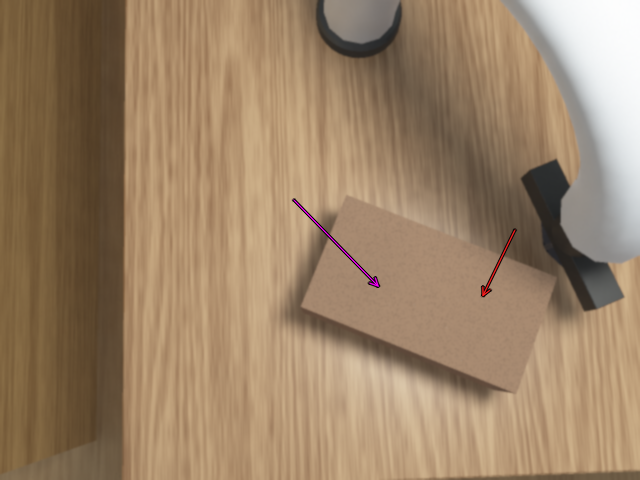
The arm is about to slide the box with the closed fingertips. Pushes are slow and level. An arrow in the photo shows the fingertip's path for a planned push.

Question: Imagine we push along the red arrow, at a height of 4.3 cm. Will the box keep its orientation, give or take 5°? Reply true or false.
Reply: false
